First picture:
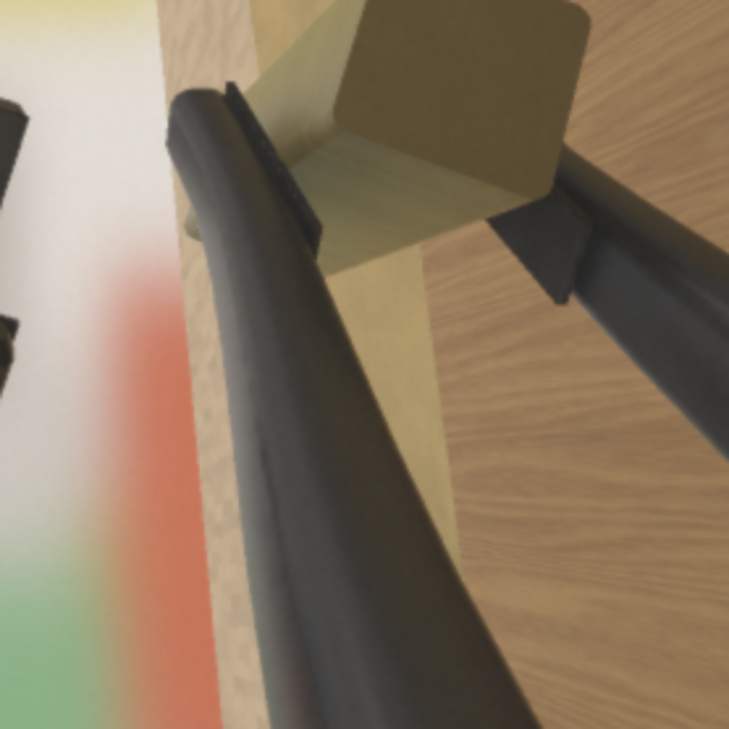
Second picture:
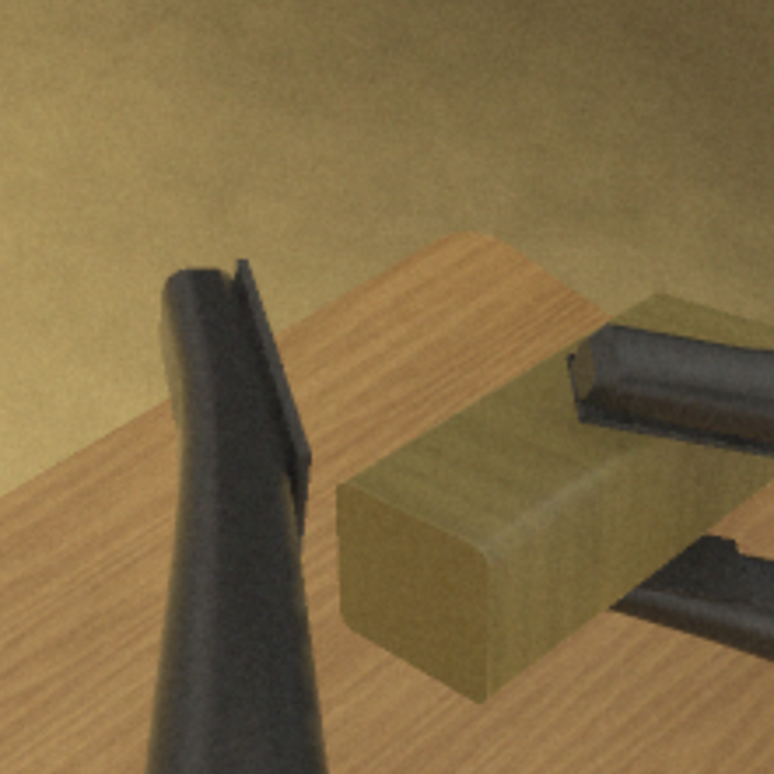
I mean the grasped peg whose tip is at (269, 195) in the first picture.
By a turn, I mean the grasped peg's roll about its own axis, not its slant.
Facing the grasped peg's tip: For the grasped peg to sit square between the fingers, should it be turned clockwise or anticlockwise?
Clockwise

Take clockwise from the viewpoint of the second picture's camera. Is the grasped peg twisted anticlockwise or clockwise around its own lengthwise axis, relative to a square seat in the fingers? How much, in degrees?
Anticlockwise, 23°

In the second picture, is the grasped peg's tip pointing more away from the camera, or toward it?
Toward

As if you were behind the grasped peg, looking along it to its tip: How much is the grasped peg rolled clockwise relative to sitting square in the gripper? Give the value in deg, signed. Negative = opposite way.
+23

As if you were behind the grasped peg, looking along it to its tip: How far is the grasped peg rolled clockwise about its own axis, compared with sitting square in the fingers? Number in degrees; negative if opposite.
+23
